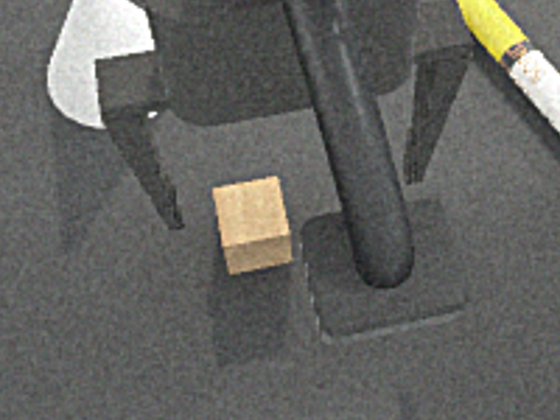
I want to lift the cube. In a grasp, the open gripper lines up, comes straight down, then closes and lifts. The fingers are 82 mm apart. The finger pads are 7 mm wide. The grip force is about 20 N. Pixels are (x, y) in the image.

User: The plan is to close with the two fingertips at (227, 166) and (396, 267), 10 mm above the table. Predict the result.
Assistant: It slips out as the fingers close.
